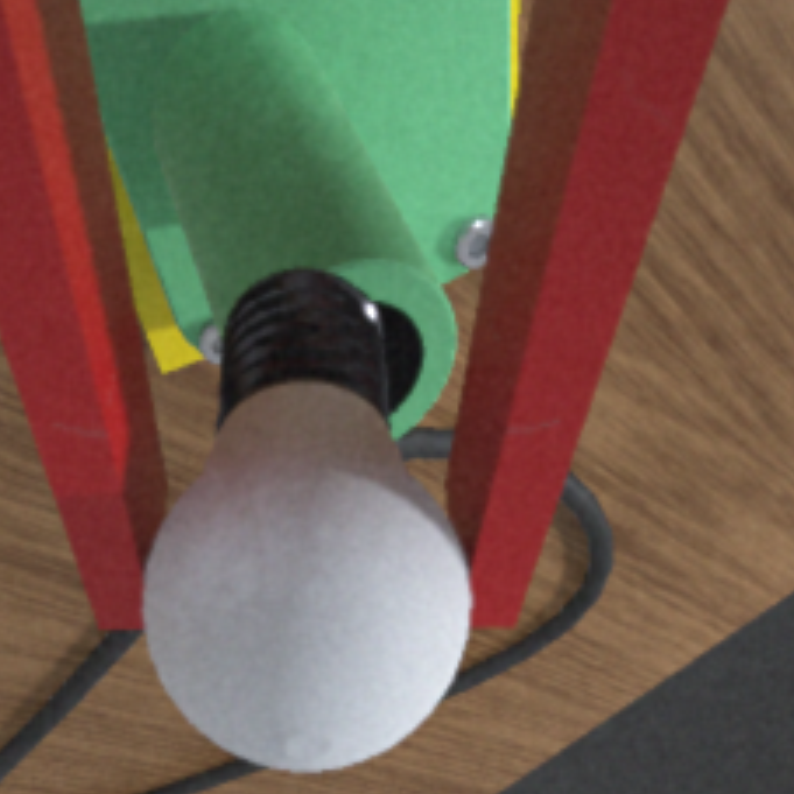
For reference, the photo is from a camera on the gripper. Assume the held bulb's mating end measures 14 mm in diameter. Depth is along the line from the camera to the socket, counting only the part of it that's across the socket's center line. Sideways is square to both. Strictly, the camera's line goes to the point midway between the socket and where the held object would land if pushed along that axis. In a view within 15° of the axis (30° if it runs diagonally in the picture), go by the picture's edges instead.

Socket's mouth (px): (351, 374)
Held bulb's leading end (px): (302, 342)
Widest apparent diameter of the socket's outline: 159 px
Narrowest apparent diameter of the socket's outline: 123 px
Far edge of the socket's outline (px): (373, 428)
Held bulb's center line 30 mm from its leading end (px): (306, 624)
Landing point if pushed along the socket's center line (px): (284, 298)
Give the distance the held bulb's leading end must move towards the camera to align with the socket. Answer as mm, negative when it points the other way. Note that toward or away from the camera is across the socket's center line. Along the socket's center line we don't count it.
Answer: -10.6
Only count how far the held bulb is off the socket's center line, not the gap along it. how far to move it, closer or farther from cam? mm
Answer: farther, 10.6 mm
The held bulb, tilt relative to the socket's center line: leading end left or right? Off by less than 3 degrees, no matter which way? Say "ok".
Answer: Right
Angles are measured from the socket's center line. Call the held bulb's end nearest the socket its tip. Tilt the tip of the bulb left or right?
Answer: Left
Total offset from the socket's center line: 11.0 mm
